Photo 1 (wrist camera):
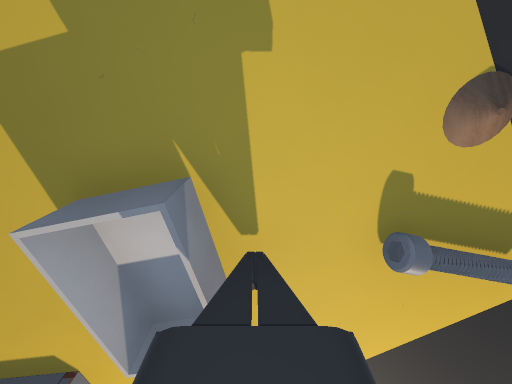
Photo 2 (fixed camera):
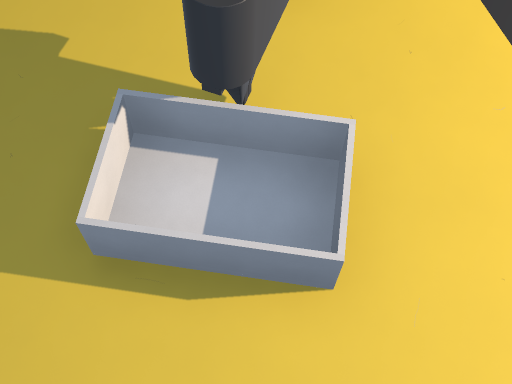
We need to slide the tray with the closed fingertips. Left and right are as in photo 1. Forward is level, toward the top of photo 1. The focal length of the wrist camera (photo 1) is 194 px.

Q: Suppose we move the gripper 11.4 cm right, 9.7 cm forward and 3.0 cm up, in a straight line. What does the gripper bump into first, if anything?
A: Nothing

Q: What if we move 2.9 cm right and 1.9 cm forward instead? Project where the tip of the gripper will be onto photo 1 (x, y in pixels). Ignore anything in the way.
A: (291, 235)
